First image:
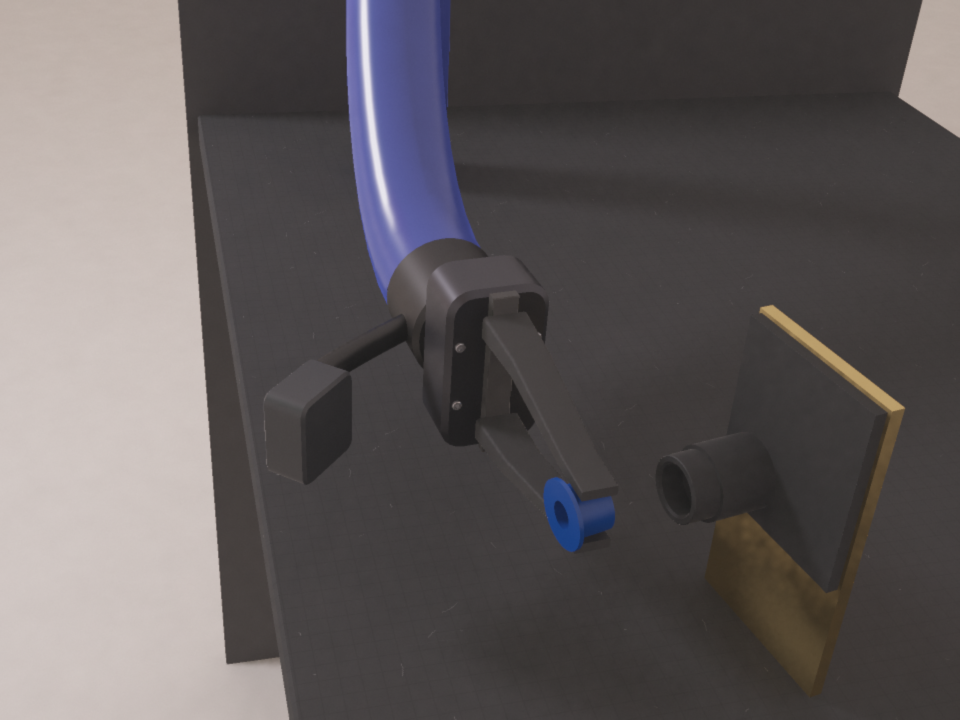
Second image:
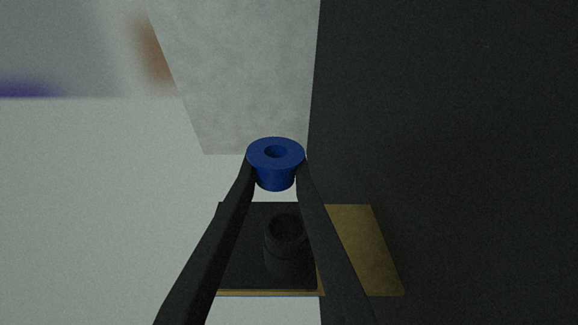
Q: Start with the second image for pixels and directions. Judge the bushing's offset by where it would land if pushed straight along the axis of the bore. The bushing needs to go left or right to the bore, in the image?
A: Right

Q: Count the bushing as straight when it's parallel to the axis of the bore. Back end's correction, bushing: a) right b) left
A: b

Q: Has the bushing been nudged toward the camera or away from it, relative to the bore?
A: Away from it
